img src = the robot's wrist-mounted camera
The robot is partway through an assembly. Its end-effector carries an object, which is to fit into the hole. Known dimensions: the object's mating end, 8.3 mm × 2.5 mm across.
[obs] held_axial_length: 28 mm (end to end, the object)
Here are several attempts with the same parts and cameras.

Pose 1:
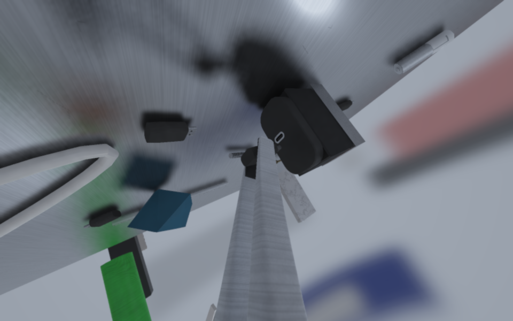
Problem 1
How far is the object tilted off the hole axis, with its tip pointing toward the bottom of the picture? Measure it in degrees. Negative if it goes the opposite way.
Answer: 2
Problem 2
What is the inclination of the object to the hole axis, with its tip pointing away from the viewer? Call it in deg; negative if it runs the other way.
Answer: 5
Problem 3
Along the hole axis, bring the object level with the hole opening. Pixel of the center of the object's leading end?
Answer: (285, 147)
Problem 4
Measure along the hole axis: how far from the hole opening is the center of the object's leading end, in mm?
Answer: 8 mm

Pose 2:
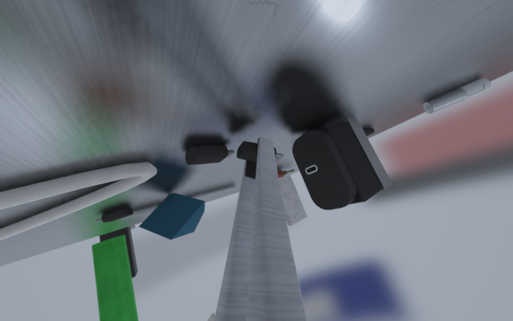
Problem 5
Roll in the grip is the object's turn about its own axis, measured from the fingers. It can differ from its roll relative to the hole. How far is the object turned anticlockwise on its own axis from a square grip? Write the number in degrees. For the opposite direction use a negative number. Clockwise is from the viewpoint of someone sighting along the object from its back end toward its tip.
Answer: -8
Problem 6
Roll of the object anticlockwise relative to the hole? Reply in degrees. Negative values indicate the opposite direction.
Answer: 2
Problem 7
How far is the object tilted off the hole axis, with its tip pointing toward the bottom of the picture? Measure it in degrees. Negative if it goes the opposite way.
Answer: 20
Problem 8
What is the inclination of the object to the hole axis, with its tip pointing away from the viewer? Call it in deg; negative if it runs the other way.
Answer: -9
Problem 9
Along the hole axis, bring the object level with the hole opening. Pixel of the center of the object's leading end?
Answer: (303, 153)
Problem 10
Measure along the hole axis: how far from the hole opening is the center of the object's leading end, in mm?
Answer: 25 mm

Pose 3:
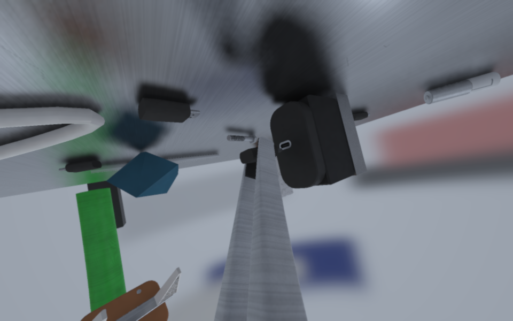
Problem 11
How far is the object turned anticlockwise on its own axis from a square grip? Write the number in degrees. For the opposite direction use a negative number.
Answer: -19
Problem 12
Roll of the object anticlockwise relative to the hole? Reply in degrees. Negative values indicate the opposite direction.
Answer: 3
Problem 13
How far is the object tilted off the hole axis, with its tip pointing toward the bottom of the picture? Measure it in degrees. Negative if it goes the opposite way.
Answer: -1
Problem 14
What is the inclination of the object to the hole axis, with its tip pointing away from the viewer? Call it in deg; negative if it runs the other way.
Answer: 4
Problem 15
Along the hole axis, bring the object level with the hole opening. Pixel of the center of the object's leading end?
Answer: (282, 150)
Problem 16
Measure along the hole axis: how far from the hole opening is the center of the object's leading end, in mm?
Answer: 4 mm

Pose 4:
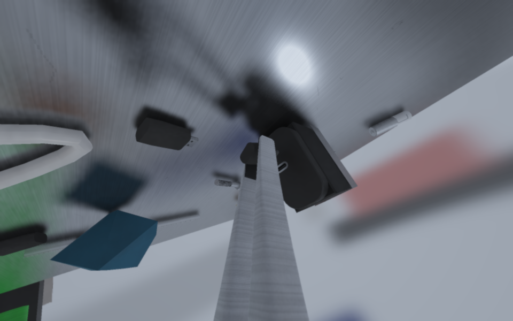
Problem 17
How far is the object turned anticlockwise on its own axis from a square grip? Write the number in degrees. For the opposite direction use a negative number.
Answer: 16
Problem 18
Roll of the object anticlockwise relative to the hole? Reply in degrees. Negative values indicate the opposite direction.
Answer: 15
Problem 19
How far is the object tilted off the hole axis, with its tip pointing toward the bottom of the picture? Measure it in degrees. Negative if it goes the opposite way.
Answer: 0
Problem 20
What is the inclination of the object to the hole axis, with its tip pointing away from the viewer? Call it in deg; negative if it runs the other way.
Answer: 0
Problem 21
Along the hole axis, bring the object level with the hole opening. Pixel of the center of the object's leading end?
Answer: (278, 155)
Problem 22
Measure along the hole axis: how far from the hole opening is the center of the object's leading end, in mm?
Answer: 4 mm

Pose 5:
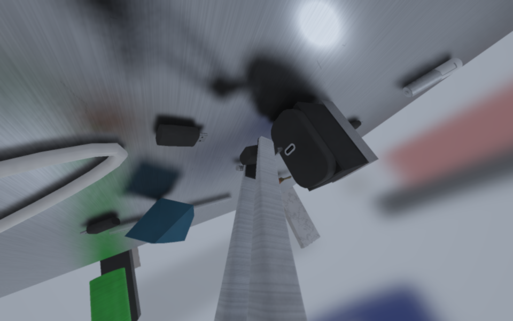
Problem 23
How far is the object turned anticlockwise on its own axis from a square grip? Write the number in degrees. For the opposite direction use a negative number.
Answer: 0
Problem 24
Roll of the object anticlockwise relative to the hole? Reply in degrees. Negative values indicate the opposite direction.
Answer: 0
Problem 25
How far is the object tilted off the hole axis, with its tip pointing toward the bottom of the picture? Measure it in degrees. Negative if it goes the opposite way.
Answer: 0
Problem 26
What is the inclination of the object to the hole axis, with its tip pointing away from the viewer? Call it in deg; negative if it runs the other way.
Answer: 0
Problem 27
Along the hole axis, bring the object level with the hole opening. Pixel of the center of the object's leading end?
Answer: (289, 149)
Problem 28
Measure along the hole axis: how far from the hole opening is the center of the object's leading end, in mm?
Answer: 11 mm

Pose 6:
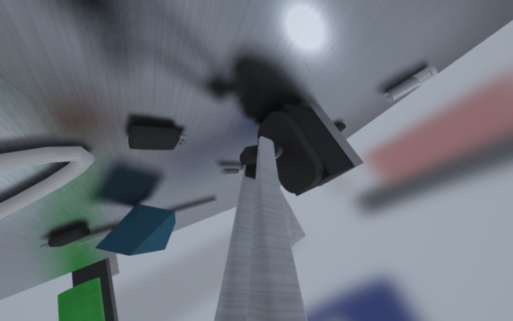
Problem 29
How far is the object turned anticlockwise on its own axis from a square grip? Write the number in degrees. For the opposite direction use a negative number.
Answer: -1
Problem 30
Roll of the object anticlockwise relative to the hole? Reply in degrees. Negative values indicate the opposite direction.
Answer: -1
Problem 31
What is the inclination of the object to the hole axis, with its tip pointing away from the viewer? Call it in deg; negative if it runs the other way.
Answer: -4
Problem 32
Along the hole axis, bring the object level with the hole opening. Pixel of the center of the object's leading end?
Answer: (279, 151)
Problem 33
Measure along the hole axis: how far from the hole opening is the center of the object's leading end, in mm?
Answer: 0 mm

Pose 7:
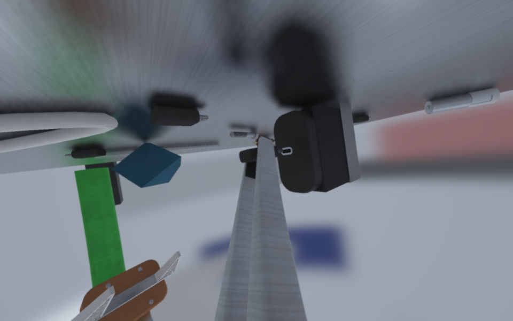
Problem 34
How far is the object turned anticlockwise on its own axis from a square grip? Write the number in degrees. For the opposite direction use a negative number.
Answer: -26
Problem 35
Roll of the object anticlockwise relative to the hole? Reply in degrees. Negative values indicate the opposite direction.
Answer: 3
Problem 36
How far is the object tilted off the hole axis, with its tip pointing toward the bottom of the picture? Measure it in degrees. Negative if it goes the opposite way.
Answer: 0
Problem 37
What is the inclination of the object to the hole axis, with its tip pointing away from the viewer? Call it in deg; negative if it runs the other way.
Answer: 0
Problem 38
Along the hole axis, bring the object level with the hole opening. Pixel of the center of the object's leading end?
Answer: (288, 149)
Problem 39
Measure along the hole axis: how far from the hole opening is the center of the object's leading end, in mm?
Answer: 9 mm

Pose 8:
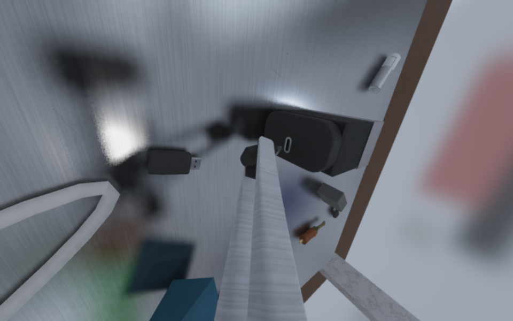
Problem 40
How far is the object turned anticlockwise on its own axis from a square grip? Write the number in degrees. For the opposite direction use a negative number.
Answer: 6
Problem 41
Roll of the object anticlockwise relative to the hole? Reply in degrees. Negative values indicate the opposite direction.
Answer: -31
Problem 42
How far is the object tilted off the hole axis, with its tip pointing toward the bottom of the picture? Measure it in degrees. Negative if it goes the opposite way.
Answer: -2
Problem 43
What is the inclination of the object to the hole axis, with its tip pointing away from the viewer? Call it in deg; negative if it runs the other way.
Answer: 2
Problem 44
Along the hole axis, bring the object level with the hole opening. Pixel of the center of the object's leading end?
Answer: (283, 149)
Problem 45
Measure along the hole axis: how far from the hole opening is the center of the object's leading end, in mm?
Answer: 4 mm
